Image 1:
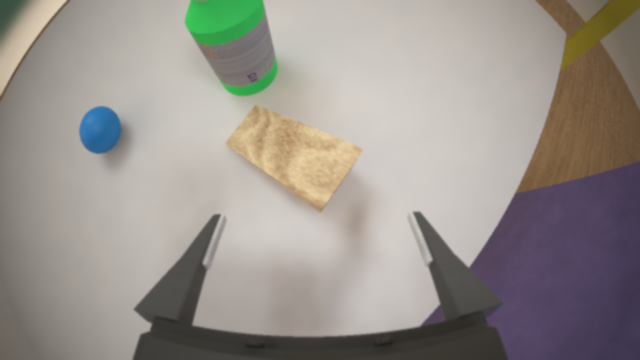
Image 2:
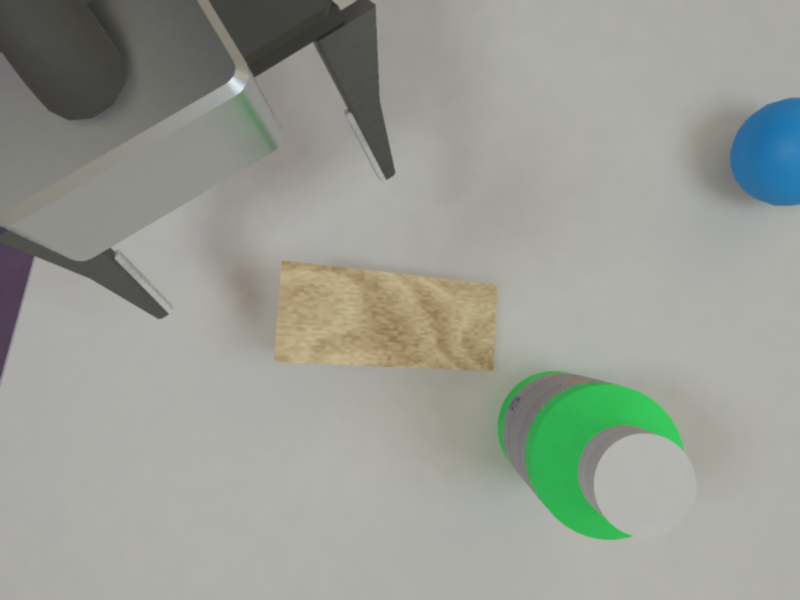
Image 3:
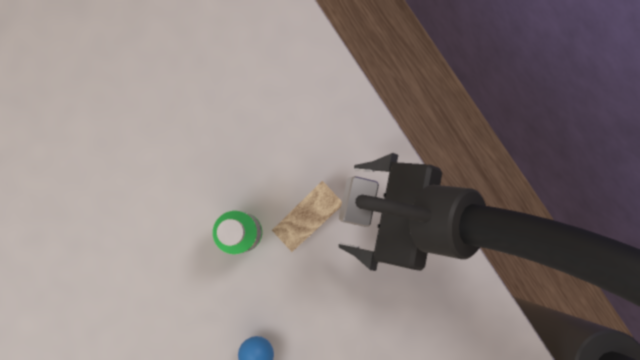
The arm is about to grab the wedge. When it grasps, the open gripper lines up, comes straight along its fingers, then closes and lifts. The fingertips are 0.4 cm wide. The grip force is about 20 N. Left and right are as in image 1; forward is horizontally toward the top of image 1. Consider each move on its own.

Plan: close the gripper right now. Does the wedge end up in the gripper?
No.

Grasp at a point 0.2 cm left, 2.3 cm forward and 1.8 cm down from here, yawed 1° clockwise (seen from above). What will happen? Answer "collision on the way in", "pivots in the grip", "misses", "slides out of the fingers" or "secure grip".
slides out of the fingers

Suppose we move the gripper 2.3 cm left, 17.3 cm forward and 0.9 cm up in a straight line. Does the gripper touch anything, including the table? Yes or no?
Yes

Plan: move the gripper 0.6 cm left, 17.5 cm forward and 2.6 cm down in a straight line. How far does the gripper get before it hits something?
About 9.6 cm

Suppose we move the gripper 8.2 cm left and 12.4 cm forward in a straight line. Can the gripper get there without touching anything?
No
